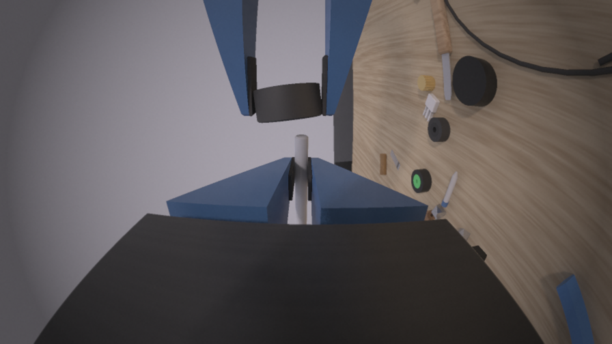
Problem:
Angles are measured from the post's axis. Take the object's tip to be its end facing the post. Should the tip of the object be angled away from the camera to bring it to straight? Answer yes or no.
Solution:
yes
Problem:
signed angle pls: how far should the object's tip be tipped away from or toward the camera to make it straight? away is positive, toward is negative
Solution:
+7°
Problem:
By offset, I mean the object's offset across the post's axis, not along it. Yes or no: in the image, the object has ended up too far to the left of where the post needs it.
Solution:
Yes
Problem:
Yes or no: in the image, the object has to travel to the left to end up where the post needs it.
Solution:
No
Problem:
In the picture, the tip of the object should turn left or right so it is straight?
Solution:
left
